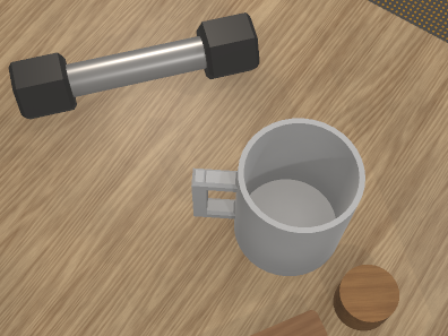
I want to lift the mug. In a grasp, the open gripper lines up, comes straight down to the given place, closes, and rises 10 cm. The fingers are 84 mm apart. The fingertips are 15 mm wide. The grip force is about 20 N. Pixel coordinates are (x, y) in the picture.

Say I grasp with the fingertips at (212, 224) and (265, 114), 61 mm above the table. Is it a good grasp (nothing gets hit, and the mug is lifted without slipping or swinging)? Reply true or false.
true
